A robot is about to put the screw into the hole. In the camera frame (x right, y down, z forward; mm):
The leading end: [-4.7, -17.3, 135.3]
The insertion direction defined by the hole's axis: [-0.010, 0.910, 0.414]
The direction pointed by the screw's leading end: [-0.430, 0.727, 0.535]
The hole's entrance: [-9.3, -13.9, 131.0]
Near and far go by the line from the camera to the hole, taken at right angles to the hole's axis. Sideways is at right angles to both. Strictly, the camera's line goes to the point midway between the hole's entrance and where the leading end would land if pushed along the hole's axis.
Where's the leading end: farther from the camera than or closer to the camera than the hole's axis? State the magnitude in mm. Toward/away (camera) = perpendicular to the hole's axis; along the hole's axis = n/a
farther, 5.0 mm
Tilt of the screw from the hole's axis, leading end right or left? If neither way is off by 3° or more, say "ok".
left
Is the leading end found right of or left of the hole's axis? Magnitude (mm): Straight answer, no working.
right, 4.8 mm
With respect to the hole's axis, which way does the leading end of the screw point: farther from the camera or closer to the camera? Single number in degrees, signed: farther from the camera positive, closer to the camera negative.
+13
